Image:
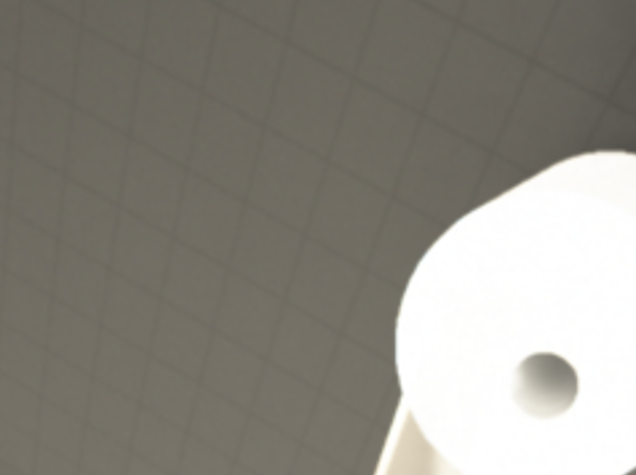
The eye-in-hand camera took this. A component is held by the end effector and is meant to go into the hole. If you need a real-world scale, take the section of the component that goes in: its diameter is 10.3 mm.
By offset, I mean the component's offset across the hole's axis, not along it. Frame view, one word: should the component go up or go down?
down
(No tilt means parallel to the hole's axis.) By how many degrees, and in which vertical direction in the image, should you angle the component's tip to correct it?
6° down
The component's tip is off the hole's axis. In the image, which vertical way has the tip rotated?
Up
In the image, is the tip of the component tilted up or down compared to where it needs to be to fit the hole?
up
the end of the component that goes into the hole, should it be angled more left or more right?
right
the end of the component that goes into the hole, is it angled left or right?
left
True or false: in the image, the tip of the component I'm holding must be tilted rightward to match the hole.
True
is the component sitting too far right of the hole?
no
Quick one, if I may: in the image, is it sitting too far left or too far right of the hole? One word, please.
left
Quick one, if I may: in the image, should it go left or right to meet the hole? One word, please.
right
